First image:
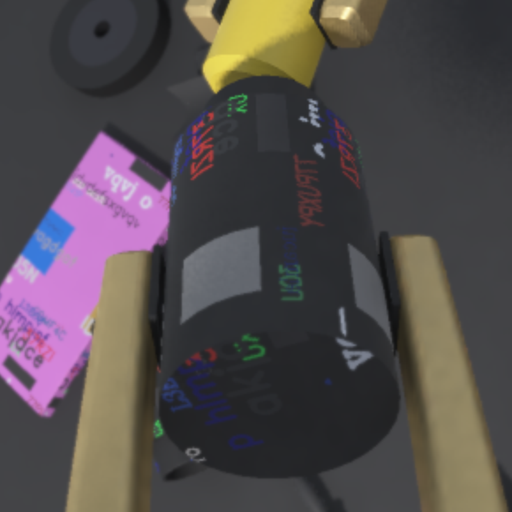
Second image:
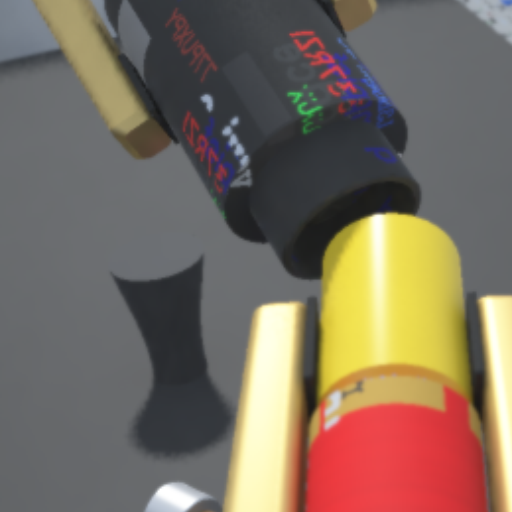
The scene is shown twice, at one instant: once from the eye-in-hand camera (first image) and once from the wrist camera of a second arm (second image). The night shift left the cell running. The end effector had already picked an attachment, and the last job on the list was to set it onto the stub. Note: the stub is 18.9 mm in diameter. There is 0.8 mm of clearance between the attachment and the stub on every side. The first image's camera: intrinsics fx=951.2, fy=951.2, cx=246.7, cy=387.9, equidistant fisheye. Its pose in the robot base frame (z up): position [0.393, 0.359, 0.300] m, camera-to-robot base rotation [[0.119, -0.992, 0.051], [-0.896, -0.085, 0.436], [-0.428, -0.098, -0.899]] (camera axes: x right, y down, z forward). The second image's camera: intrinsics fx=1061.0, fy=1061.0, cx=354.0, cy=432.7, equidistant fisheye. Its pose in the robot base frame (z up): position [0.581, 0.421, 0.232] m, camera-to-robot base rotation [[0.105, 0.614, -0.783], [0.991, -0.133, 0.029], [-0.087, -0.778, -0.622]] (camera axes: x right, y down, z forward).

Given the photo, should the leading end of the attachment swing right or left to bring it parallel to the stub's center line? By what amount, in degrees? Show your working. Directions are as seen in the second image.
Leading end at (354, 230)
50 mm back along its center line: (210, 14)
If it were straight, that would be at (356, 58)
The difference has a component of 138.5 px left
At about 5.75 px/mm, that's 138.5 / 5.75 = 24.1 mm
Its back end leans asin(24.1 / 50) = 29° that way, so its leading end points right
Final answer: left, 29 degrees

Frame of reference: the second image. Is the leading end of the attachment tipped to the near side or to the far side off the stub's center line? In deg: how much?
far side, 19 degrees

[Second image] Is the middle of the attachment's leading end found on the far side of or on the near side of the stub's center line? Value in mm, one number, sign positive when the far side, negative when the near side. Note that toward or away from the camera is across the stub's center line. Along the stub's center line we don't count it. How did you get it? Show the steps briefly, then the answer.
The second image: leading end at (354, 230), stub at (391, 258)
The first image: leading end at (264, 130), stub at (250, 93)
Let g be the gap along the axis, d the offset away from the second image's camera, and s the offset to the right in the second image
s ≈ -5.2 mm
In the second image it looks 4.2 mm out along the axis: 0.65 g - 0.76 d - 0.02 s = 4.2
In the first image it looks 5.0 mm out along the axis: 0.9 g + 0.36 d + 0.27 s = 5.0
Solving: g = 6.9 mm, d = 0.5 mm
Final answer: +0.5
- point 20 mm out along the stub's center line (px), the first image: (212, 193)
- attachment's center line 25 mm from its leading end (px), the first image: (270, 226)
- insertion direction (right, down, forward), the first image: [0.31, -0.93, 0.17]
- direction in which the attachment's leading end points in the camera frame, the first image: [-0.02, -0.78, 0.62]
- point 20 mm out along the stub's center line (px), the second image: (389, 174)
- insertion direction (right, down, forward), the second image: [-0.01, 0.76, -0.65]
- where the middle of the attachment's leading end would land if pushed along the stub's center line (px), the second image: (353, 261)
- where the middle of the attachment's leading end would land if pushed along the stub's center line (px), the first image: (276, 96)

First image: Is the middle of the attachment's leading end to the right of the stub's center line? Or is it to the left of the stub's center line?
right

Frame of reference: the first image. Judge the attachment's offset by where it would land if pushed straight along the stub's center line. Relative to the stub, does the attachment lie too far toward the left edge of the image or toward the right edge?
It lies too far toward the right edge.
